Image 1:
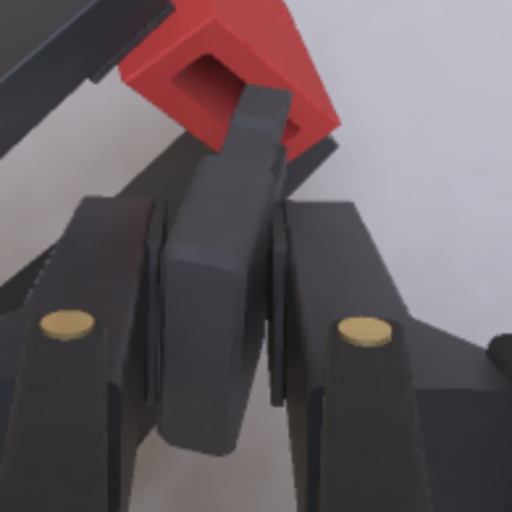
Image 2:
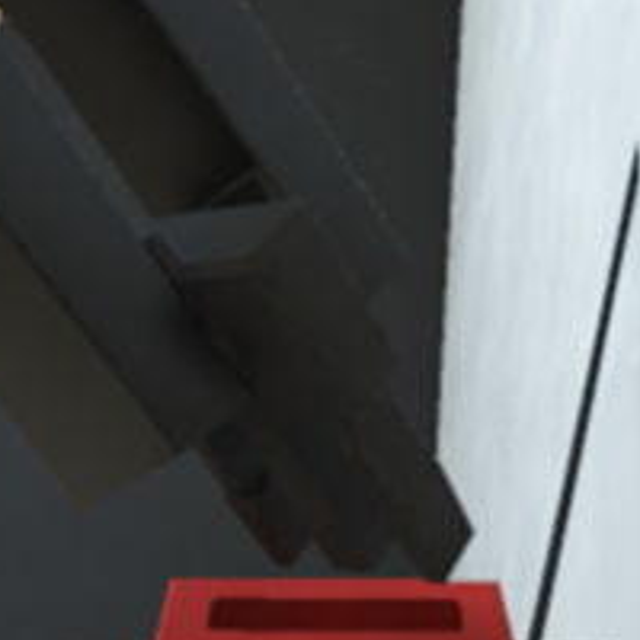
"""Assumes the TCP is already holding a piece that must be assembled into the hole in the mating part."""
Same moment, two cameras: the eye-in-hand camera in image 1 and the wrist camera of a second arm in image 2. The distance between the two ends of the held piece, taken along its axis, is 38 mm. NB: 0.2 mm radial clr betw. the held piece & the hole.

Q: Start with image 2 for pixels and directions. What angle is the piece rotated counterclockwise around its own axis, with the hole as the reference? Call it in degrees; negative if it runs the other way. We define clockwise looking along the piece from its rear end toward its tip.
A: -38
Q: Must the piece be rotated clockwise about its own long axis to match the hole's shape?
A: no
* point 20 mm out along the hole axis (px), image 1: (280, 220)
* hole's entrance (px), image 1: (238, 106)
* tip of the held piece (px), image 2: (371, 548)
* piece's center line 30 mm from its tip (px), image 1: (214, 307)
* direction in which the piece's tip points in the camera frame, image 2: [0.47, 0.79, 0.38]
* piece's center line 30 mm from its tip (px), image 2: (216, 312)
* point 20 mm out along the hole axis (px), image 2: (335, 418)
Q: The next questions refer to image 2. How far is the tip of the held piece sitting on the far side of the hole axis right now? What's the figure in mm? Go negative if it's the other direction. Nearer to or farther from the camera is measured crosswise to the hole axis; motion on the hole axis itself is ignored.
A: 0
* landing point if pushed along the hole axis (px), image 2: (371, 615)
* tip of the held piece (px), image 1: (264, 154)
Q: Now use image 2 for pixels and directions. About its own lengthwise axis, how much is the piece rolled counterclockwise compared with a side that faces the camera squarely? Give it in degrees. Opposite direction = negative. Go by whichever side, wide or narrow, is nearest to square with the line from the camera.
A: 36
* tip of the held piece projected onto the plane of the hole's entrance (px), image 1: (250, 117)
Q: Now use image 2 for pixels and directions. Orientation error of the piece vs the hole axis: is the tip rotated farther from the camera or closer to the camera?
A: farther
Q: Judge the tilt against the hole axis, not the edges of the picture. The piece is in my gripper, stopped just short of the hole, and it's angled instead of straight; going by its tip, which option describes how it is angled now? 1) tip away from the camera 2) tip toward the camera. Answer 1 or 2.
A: 1
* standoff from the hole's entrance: 7 mm
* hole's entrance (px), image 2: (335, 614)
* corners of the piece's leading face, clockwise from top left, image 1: (245, 82), (292, 90), (283, 223), (238, 214)
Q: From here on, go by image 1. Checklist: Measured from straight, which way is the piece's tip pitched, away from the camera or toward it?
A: The tip is pitched 22° away from the camera.
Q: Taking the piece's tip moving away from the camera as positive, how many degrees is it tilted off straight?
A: 22°
